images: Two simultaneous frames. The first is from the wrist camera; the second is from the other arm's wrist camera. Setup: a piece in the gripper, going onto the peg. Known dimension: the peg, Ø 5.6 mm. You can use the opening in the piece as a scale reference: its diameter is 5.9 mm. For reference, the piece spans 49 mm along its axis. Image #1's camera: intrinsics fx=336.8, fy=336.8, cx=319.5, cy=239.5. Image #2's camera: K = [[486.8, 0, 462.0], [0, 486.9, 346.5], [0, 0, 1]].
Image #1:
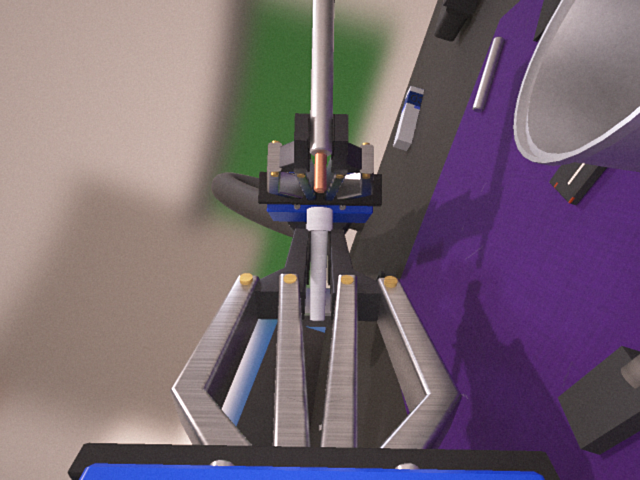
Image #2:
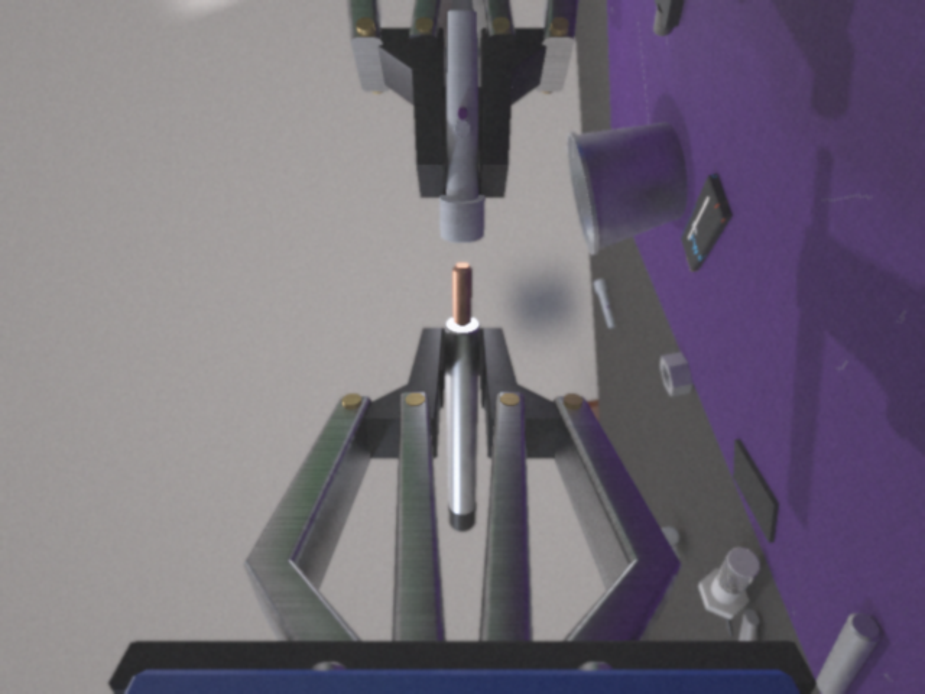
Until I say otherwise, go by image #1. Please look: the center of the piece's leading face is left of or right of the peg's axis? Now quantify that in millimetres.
0.0 mm
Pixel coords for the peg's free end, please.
(320,191)
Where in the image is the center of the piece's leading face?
(319,209)
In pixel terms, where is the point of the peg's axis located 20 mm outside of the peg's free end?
(319,234)
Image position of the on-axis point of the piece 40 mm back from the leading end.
(318,298)
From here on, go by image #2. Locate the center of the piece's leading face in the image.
(462,235)
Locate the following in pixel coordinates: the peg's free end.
(462,265)
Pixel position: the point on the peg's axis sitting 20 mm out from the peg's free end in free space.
(462,191)
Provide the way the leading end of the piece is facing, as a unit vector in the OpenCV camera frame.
[0.00, 0.84, 0.54]
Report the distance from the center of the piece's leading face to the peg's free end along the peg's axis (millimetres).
8.4 mm
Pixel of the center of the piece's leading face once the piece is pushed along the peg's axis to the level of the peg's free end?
(462,265)
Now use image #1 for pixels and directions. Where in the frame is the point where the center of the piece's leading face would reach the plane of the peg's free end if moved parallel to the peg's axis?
(320,191)
